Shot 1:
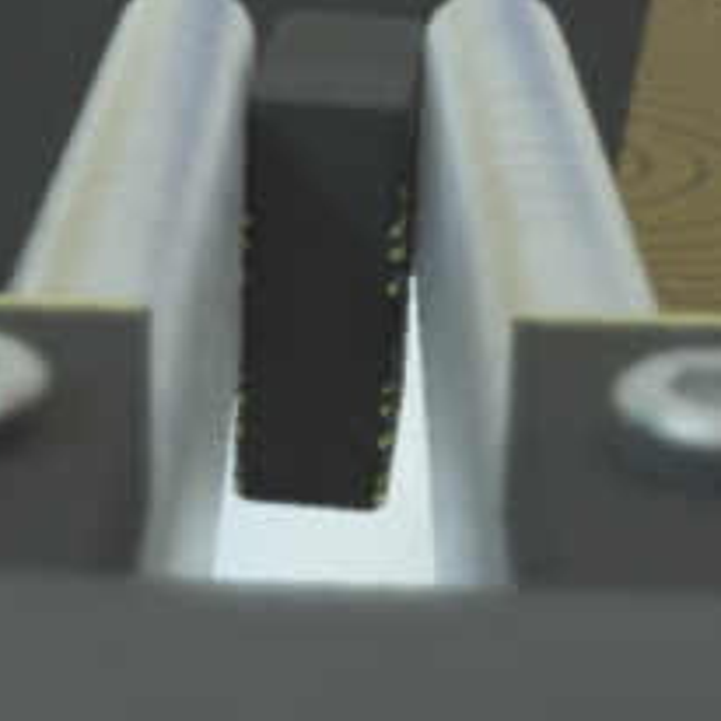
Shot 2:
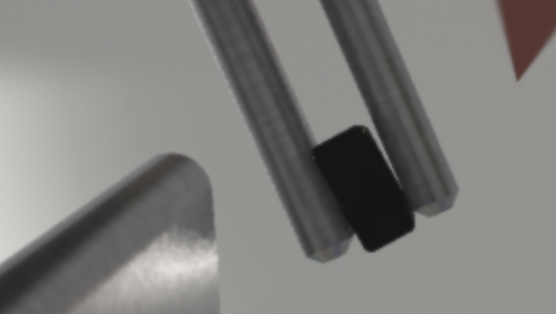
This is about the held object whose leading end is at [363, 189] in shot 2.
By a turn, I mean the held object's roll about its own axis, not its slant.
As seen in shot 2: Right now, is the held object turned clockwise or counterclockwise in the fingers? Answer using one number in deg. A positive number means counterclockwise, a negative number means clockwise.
5
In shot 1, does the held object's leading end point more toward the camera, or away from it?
away
